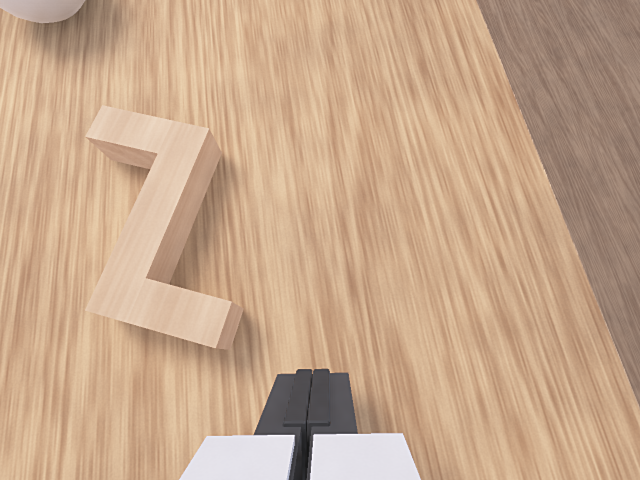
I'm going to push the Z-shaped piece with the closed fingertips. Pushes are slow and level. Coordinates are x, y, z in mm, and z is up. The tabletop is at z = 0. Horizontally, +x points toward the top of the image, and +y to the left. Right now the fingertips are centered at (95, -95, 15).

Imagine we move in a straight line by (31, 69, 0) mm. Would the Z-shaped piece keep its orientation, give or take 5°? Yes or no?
No

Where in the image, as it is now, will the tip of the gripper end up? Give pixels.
(153, 314)
